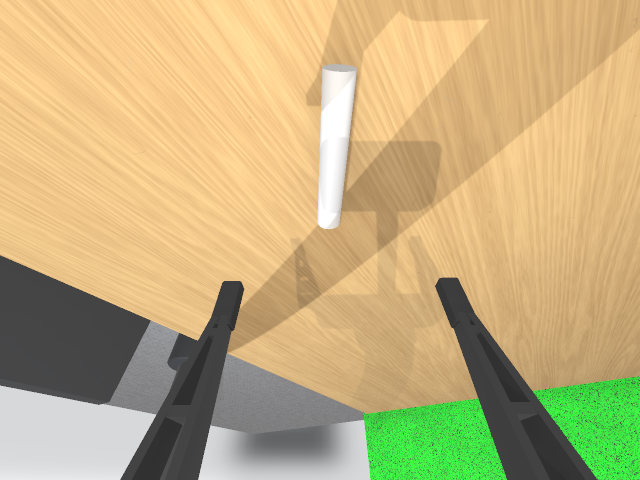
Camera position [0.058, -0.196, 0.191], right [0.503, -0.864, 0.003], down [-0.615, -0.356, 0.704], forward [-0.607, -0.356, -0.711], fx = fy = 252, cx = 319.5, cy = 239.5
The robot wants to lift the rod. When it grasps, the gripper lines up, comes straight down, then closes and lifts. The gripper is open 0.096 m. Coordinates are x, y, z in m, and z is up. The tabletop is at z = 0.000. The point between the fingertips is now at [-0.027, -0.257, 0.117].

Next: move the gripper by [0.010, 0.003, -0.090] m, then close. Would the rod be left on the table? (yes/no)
yes

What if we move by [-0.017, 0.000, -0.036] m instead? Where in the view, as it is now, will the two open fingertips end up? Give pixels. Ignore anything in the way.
[246, 251] and [396, 249]

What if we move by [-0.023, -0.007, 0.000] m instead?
[241, 309] and [412, 307]

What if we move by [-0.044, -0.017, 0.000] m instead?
[247, 328] and [400, 326]

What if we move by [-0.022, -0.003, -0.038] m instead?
[248, 255] and [393, 252]
